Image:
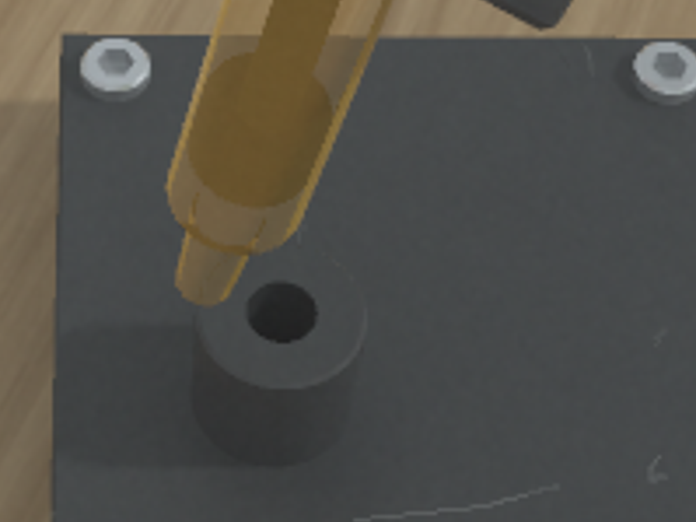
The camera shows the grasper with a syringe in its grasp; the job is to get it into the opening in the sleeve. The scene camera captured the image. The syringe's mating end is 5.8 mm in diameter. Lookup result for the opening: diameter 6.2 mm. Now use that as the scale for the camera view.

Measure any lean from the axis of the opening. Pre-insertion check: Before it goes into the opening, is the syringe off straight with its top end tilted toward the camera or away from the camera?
Its top end is tilted 5° toward the camera.
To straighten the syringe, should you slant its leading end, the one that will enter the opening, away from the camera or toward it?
toward
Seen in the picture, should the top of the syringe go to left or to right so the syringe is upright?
left
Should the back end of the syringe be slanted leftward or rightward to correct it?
It should be slanted leftward.
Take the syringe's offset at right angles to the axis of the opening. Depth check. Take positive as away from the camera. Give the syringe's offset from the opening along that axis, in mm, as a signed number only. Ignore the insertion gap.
-4.2
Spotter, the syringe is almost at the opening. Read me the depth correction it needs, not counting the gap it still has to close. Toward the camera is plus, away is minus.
-4.2 mm
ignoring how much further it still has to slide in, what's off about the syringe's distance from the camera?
it's too close
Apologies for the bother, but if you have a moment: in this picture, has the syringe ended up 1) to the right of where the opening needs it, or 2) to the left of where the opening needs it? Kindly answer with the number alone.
2
